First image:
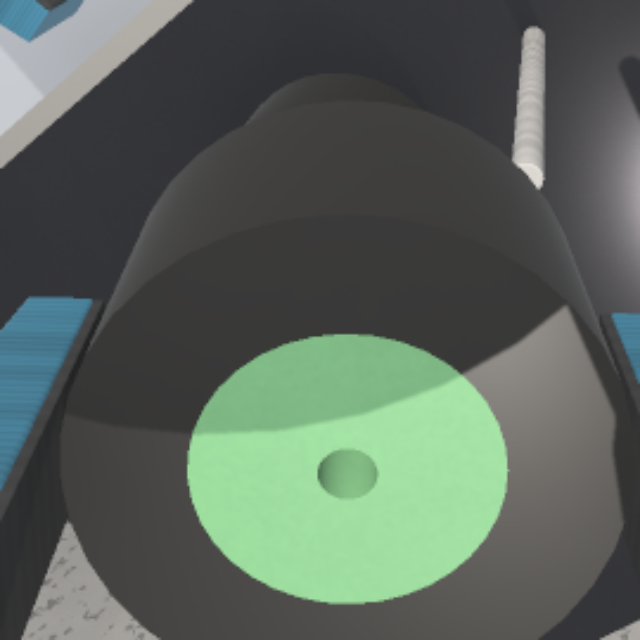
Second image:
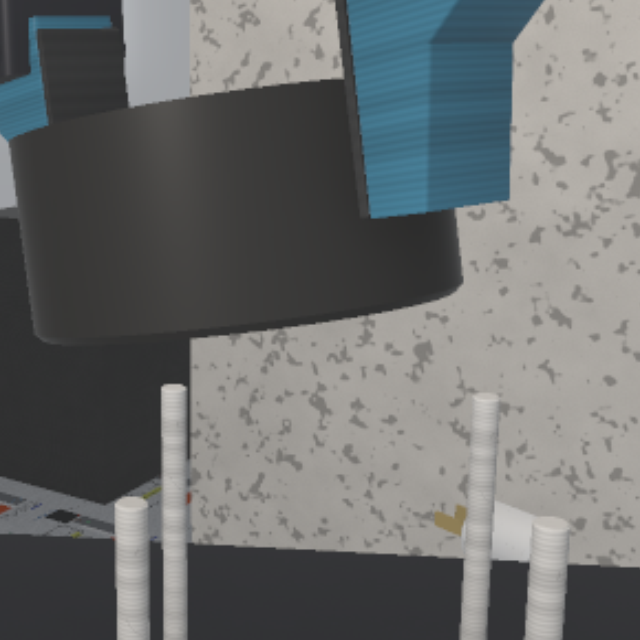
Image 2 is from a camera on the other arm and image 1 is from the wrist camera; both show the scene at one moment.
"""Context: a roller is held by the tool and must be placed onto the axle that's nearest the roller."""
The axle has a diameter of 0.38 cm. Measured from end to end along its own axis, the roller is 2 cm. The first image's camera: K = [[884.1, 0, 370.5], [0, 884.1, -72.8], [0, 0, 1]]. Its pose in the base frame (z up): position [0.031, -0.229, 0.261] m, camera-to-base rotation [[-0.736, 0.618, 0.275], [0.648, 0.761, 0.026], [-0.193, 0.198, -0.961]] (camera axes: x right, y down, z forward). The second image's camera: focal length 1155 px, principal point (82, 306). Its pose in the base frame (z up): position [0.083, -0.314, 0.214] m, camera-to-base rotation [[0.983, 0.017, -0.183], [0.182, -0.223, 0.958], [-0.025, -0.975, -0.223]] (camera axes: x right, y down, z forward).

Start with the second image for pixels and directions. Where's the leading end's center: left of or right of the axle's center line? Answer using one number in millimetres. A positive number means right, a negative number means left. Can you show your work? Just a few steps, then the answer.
Leading end at (243, 313), axle at (131, 501)
Gap along the axis ≈ 24.5 mm
Pushed straight on, it lands at (242, 540)
Its miss has a component of 110.7 px right
Scale that way ≈ 9.17 px/mm
Offset = 110.7 / 9.17 = 12.1 mm
So: 12.1

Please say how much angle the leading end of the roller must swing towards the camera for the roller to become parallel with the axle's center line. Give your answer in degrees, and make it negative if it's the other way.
-9

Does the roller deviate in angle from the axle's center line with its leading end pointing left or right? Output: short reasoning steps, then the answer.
Leading end at (243, 313)
10 mm back along its center line: (231, 213)
If it were straight, that would be at (244, 213)
The difference has a component of 12.2 px left
At about 10.2 px/mm, that's 12.2 / 10.2 = 1.2 mm
Its rear end leans asin(1.2 / 10) = 7° that way, so its leading end points right
So: right

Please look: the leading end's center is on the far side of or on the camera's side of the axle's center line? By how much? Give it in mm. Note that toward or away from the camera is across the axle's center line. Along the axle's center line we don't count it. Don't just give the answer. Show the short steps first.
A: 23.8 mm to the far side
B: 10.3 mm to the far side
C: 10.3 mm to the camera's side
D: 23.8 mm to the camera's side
The second image: leading end at (243, 313), axle at (131, 501)
The first image: leading end at (352, 303), axle at (527, 179)
Let g be the gap along the axis, d the offset away from the second image's camera, and s the offset to the right in the second image
s ≈ 12.1 mm
In the second image it looks 18.5 mm out along the axis: 0.92 g + 0.38 d - 0.02 s = 18.5
In the first image it looks -15.7 mm across the axis (right is positive): 0.74 d - 0.67 s = -15.7
Solving: g = 24.6 mm, d = -10.3 mm
So: C
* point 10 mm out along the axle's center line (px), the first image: (524, 223)
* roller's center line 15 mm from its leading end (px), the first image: (349, 424)
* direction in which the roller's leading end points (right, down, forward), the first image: [0.00, -0.22, 0.98]
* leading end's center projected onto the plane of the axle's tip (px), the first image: (395, 181)

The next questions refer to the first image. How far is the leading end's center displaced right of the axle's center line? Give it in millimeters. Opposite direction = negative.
-15.2

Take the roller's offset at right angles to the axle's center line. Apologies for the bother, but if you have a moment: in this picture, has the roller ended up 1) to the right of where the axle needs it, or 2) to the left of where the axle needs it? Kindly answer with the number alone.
2
